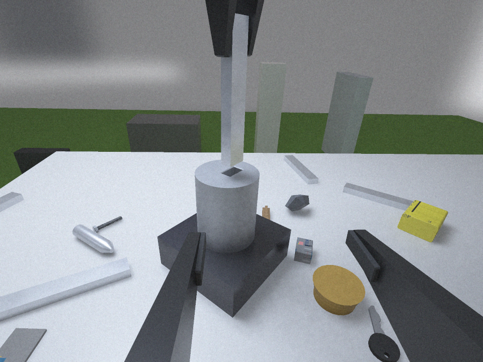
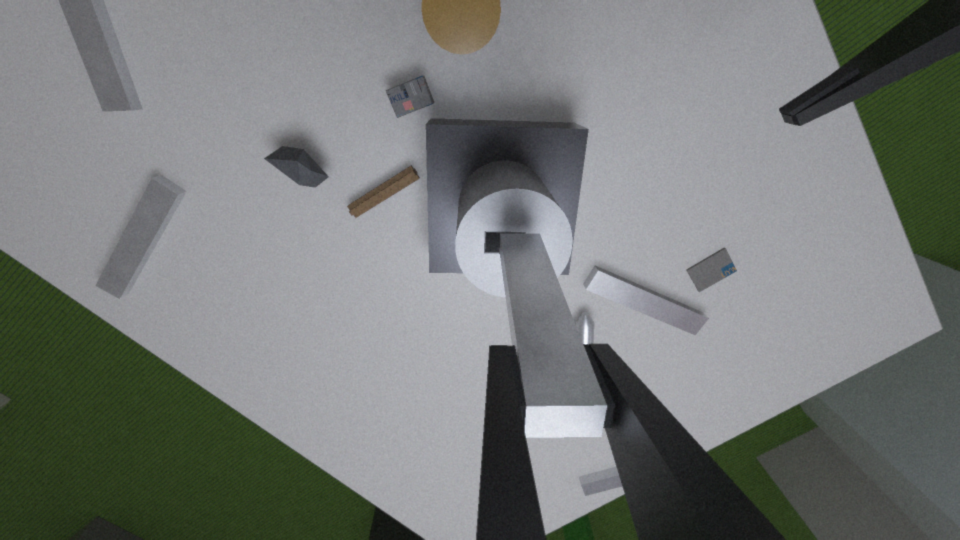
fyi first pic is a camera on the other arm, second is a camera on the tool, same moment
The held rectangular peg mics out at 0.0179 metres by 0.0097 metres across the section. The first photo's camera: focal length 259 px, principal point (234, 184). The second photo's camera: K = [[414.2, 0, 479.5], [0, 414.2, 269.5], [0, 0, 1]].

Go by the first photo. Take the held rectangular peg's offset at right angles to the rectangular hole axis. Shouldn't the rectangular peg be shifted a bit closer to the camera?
No

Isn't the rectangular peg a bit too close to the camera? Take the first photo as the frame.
Yes
